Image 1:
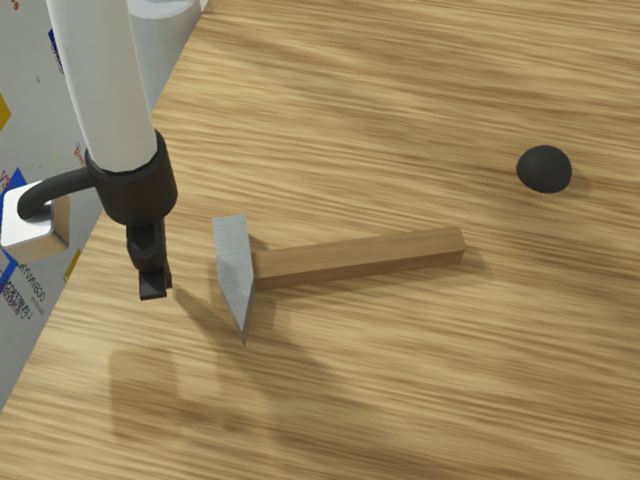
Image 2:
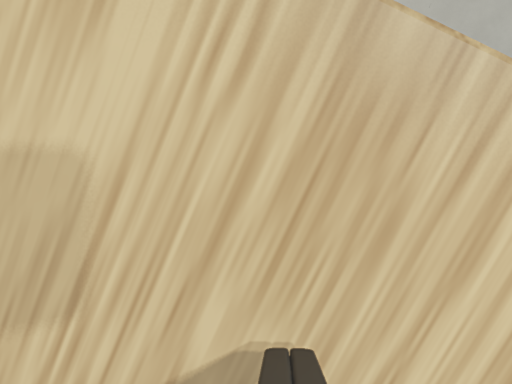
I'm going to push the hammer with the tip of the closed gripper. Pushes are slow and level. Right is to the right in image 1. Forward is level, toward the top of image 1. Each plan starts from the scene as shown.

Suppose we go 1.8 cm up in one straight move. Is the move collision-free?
Yes

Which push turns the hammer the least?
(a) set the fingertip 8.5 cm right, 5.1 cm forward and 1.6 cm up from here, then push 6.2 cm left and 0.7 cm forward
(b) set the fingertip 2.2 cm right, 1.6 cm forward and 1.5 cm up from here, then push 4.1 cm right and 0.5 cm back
(b)

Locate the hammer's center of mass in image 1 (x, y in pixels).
(247, 267)

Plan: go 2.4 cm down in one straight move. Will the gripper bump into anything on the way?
Yes.

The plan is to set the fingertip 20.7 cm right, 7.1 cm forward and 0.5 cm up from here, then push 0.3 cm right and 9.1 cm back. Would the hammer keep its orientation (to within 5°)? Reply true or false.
false

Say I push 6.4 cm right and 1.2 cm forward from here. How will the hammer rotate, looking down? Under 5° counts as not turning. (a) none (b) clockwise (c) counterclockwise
a

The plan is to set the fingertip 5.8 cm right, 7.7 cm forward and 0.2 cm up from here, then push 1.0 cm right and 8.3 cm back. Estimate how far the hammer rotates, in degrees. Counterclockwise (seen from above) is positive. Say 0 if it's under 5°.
0

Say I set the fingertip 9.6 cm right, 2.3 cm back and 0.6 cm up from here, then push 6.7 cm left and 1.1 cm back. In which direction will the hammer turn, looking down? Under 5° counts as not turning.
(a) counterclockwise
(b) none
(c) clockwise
c

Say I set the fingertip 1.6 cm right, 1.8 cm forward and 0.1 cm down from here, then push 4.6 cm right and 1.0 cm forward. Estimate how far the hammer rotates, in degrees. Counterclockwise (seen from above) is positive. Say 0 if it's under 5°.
-13

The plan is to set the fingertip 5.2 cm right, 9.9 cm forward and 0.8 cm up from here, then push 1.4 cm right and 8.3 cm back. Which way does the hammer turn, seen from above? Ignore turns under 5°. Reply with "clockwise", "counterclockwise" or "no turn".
no turn

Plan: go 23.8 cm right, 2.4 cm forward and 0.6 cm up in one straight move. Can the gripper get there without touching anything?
No.

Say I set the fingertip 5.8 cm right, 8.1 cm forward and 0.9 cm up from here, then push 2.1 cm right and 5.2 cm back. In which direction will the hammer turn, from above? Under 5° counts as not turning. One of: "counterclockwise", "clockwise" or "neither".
neither

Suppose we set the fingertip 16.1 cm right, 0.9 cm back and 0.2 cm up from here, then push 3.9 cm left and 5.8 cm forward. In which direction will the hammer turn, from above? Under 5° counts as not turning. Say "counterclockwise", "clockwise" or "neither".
counterclockwise
